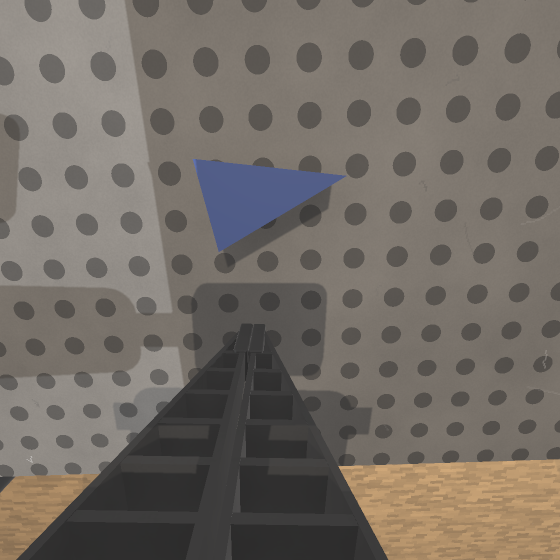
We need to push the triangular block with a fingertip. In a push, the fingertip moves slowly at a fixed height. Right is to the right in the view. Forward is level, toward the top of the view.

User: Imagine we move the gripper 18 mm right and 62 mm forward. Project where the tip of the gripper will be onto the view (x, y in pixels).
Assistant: (297, 189)

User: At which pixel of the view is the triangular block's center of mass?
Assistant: (255, 196)

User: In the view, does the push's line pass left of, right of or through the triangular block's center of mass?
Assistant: Right of it

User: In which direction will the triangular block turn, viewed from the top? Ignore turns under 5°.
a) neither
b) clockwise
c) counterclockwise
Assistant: c

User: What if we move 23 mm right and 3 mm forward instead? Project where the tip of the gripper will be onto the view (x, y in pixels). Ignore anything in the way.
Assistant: (305, 331)

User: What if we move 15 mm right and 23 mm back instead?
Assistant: (286, 382)

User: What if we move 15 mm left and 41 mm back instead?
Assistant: (223, 414)
